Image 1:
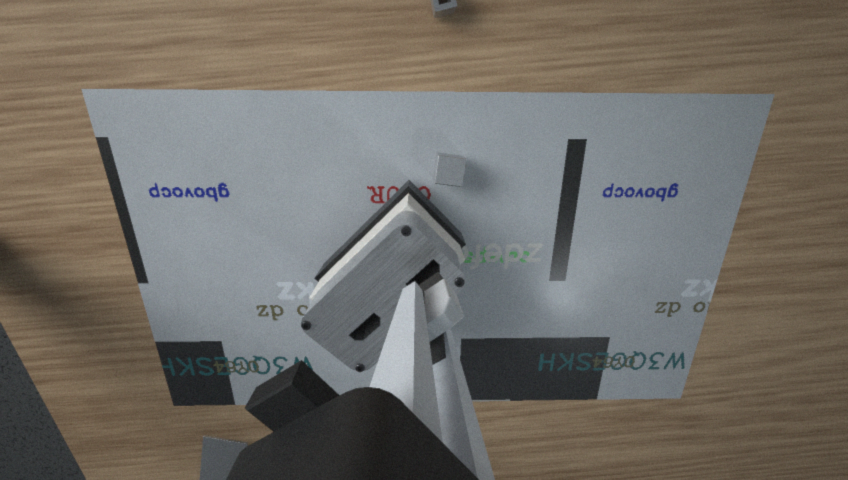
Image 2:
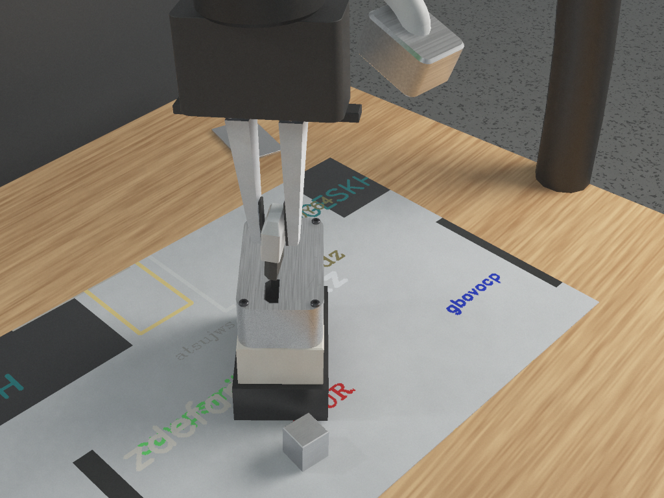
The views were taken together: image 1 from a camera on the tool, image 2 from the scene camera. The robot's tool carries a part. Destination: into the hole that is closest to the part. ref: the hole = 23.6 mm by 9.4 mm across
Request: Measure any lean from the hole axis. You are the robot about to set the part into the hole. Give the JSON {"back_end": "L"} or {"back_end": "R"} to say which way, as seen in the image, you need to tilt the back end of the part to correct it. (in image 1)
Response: {"back_end": "L"}
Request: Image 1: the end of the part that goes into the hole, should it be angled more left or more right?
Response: right
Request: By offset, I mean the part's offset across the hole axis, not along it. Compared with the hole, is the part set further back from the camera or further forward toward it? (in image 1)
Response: Further forward
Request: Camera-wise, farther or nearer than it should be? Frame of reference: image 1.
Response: Nearer
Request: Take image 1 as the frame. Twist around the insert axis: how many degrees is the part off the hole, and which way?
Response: 9°, clockwise
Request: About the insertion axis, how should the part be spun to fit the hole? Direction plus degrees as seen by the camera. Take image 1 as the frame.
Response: CCW 9°
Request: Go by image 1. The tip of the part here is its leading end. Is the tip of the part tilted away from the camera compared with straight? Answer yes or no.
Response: yes
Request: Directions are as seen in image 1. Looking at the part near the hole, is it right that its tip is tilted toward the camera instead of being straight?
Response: No
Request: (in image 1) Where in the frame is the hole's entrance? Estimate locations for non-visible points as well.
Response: (424, 276)
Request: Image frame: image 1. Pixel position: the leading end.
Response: (425, 289)
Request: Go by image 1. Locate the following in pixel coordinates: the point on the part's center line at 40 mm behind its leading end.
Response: (430, 324)
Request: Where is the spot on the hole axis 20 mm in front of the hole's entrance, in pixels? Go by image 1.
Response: (425, 291)
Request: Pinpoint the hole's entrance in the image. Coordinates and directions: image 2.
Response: (271, 291)
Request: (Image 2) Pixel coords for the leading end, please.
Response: (273, 267)
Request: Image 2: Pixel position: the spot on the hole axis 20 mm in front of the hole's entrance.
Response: (271, 267)
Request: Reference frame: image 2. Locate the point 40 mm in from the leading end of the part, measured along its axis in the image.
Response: (275, 220)
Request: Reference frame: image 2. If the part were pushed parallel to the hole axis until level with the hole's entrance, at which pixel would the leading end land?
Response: (273, 292)
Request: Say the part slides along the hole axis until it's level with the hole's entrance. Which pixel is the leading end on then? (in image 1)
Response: (424, 273)
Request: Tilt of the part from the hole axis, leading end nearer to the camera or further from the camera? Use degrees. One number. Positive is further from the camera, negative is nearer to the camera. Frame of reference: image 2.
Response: 5
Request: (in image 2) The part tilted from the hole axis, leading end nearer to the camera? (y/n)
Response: no
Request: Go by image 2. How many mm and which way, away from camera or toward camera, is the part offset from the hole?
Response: 1.5 mm toward the camera.
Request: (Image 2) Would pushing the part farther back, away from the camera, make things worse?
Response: No
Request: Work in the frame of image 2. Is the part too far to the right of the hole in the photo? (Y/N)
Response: Y
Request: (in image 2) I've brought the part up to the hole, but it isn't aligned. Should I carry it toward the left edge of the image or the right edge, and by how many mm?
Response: The left edge, 1.4 mm
